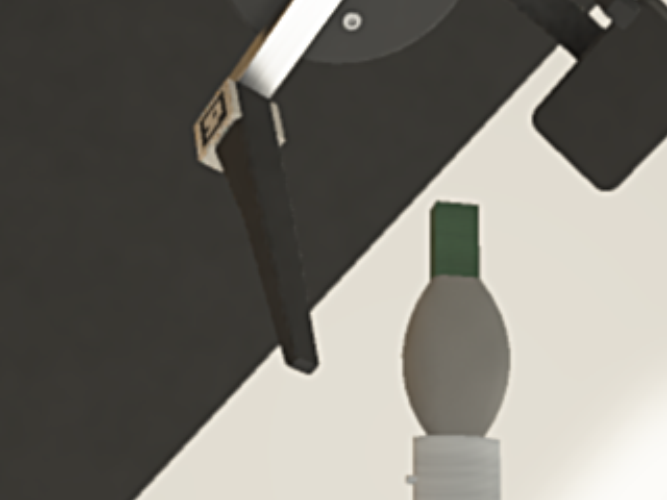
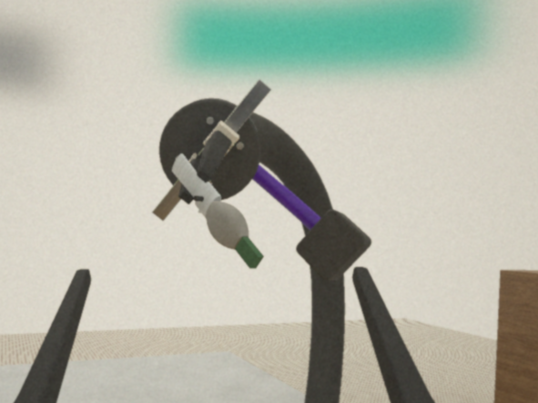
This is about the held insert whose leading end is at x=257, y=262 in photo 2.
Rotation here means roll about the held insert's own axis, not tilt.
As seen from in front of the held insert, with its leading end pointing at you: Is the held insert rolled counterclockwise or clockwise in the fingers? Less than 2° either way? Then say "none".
counterclockwise
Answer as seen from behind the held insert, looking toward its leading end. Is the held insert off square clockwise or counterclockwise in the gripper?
clockwise
